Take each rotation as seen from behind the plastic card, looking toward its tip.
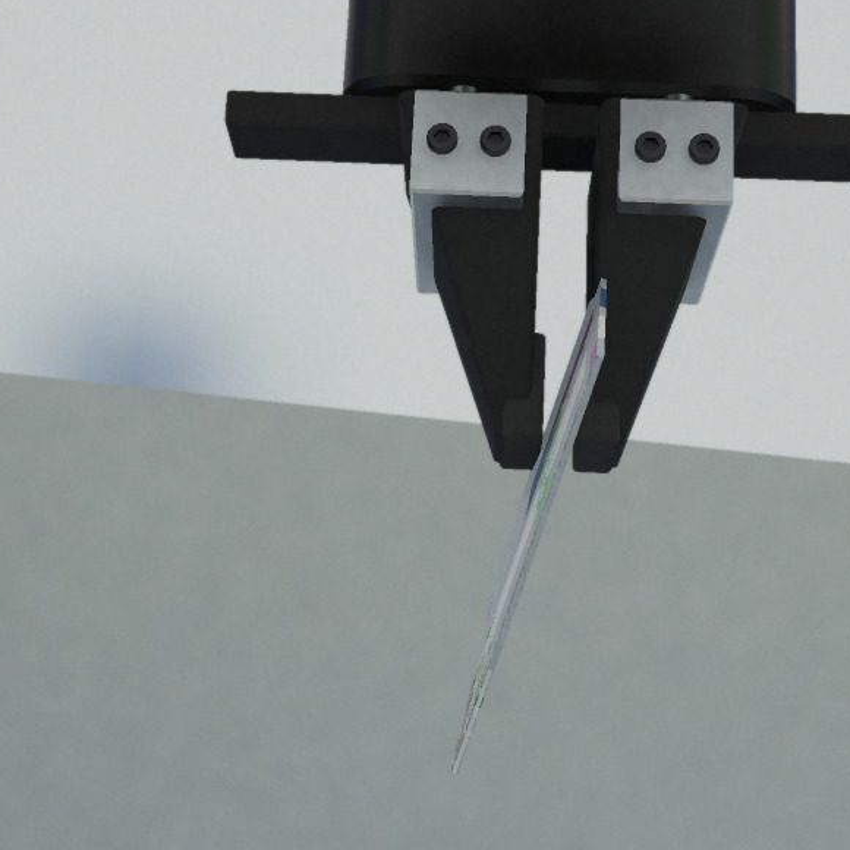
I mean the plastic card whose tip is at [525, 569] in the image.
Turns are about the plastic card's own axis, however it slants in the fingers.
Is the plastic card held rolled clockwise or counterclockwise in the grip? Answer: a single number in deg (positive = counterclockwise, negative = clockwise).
16

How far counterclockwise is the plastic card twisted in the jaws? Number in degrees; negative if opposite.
16
